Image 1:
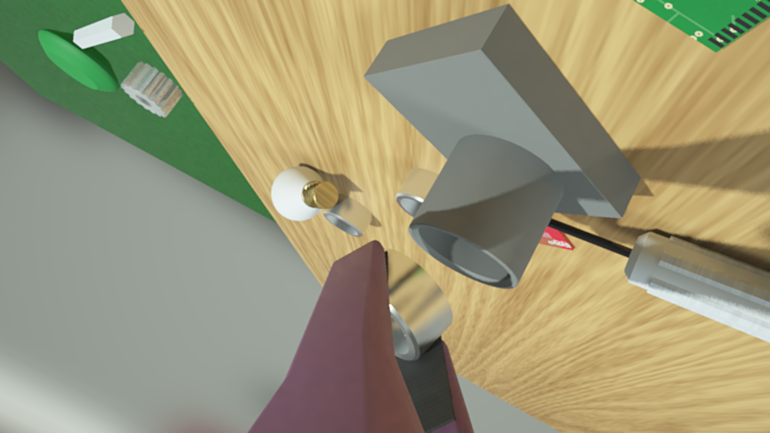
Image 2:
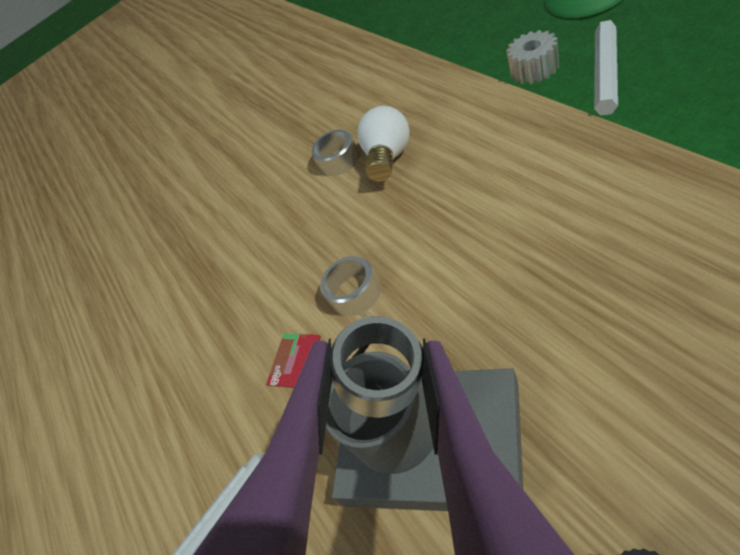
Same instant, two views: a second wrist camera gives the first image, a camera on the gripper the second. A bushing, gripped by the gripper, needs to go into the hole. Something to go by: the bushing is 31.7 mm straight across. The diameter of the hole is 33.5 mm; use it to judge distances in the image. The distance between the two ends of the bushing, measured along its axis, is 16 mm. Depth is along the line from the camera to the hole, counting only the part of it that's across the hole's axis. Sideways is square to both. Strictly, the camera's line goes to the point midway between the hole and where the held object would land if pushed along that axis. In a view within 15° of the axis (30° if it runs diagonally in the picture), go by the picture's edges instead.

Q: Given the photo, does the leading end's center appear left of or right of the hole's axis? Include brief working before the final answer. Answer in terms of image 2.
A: Leading end at (376, 374), hole at (367, 396)
Gap along the axis ≈ 17.8 mm
Pushed straight in, it lands at (392, 394)
Its miss has a component of 20.9 px right
Scale that way ≈ 2.59 px/mm
Offset = 20.9 / 2.59 = 8.1 mm
So: Right
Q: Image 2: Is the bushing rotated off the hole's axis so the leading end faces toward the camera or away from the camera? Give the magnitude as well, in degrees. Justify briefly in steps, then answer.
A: Leading end at (376, 374)
10 mm back along its center line: (377, 362)
If it were straight, that would be at (367, 362)
The difference has a component of 5.8 px toward the camera
At about 2.42 px/mm, that's 5.8 / 2.42 = 2.4 mm
Its tail end leans asin(2.4 / 10) = 14° that way, so its leading end points away from the camera
So: Away, 14°
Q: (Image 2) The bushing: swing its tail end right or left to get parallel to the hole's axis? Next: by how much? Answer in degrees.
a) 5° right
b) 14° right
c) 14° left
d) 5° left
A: c
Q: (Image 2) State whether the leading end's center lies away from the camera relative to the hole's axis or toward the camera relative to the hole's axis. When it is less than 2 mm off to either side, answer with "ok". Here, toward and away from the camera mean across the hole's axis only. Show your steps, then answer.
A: Image 2: leading end at (376, 374), hole at (367, 396)
Image 1: leading end at (413, 288), hole at (461, 257)
Let g be the gap along the axis, d the offset away from image 2's camera, and s the offset to the right in image 2
s ≈ 8.1 mm
In image 2 it looks 3.4 mm out along the axis: 0.52 g + 0.85 d - 0.03 s = 3.4
In image 1 it looks 15.5 mm out along the axis: 0.96 g + 0.27 d + 0.01 s = 15.5
Solving: g = 17.9 mm, d = -6.7 mm
So: Toward
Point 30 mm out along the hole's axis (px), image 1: (416, 339)
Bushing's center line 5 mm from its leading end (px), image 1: (402, 299)
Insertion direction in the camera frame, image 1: [0.49, -0.83, 0.27]
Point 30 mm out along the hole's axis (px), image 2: (337, 362)
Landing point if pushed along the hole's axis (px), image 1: (440, 240)
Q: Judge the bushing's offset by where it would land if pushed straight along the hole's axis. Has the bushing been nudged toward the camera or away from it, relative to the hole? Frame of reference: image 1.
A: Toward it
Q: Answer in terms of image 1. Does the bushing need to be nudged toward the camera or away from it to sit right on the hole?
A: Away from it
